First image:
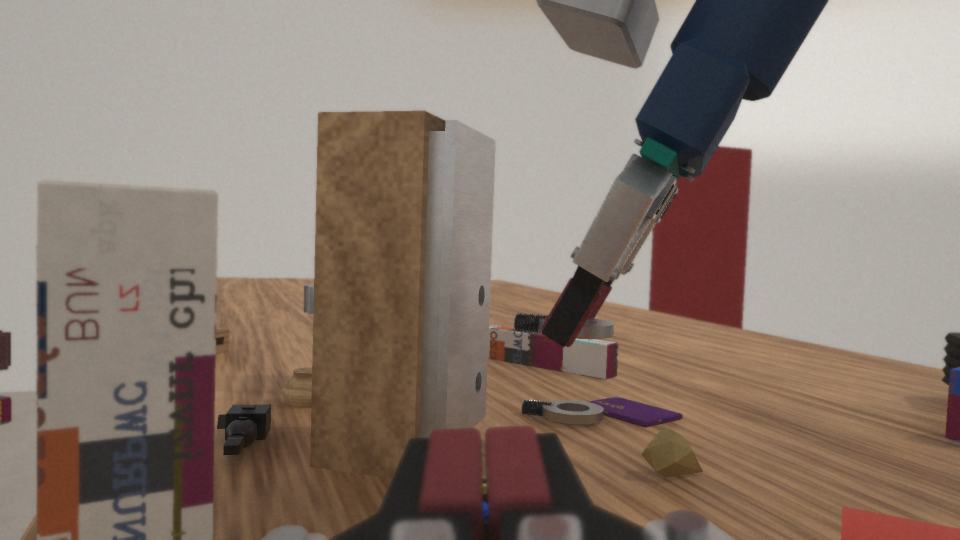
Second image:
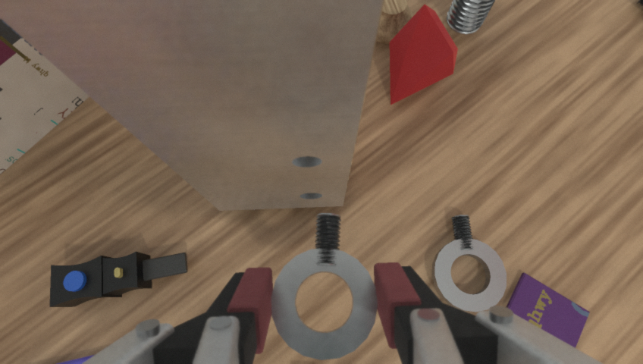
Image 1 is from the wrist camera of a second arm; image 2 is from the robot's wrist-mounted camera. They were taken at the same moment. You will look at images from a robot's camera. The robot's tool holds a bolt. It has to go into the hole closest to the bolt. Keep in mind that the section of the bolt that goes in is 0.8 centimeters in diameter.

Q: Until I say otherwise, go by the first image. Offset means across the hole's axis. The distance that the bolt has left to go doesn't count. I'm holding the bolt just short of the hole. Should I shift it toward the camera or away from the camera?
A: I should shift it toward the camera.
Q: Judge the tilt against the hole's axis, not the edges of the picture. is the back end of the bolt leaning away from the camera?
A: no
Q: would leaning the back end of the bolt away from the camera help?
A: yes
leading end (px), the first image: (516, 322)
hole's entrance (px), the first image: (481, 295)
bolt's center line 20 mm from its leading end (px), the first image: (563, 326)
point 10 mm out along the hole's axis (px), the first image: (504, 297)
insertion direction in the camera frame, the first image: [-0.96, -0.05, 0.28]
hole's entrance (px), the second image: (306, 162)
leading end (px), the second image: (328, 215)
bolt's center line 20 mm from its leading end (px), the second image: (325, 282)
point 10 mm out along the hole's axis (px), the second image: (307, 194)
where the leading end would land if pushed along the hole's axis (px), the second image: (327, 173)
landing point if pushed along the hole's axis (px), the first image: (484, 319)
